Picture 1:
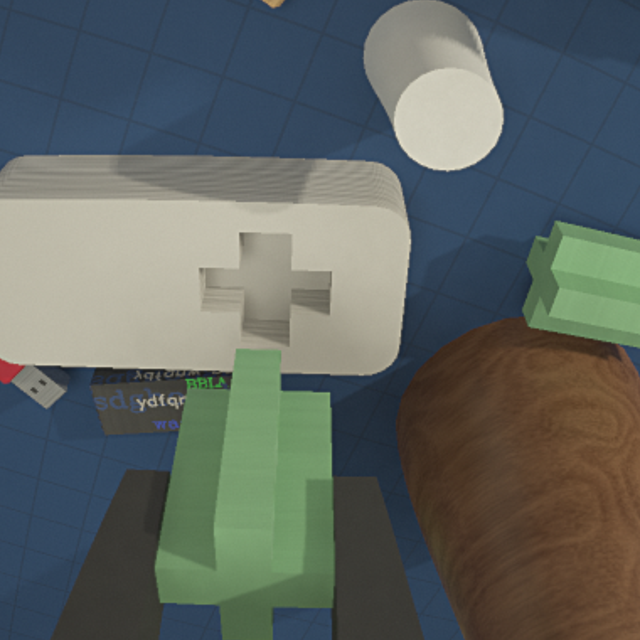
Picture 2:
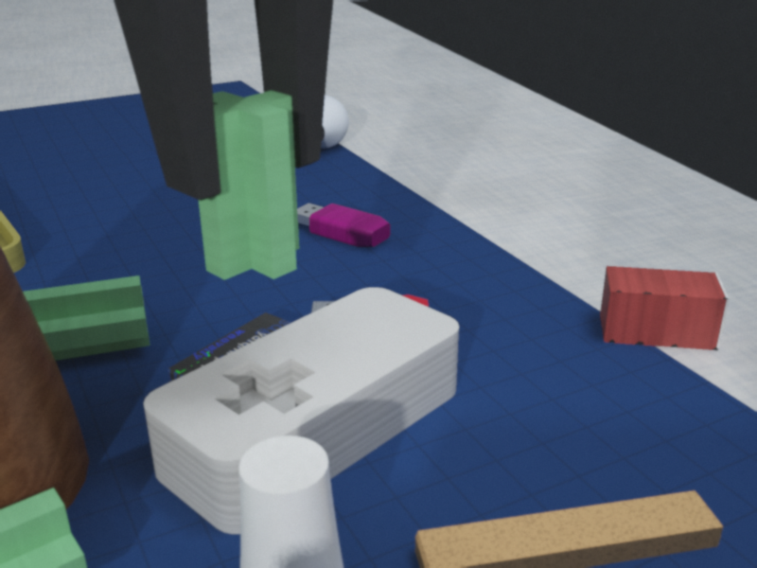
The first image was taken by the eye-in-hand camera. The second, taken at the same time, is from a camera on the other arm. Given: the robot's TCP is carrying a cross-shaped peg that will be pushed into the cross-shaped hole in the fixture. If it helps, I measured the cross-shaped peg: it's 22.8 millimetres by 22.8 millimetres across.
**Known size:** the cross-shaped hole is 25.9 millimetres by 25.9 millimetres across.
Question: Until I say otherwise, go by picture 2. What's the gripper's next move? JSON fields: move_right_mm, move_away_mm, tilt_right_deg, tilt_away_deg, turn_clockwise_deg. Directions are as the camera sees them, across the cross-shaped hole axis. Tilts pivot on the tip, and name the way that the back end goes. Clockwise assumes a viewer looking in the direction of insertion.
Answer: {"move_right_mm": 0.4, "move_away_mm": 0.9, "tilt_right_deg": 0, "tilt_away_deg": 0, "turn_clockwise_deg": 0}
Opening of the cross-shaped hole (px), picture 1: (265, 291)
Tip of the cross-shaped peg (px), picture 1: (258, 407)
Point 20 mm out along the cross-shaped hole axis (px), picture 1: (259, 349)
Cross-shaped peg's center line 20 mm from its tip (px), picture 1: (251, 493)
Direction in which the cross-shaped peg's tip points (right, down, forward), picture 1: [-0.04, -0.58, 0.82]
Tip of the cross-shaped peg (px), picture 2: (254, 259)
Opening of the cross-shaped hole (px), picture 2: (266, 385)
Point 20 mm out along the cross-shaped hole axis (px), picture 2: (260, 318)
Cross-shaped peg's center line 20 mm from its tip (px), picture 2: (247, 180)
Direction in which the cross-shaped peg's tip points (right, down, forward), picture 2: [0.00, 0.88, 0.47]
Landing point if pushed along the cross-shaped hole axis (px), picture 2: (264, 387)
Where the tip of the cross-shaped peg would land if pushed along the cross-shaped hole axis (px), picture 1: (269, 290)
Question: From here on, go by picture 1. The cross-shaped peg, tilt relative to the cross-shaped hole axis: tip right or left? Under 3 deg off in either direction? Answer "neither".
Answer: neither
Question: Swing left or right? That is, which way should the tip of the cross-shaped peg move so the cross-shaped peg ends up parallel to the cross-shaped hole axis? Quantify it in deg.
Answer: 0 deg
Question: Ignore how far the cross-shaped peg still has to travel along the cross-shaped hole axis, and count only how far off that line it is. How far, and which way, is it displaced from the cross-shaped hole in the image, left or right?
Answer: 0.8 mm right
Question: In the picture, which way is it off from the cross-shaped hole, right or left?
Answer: right
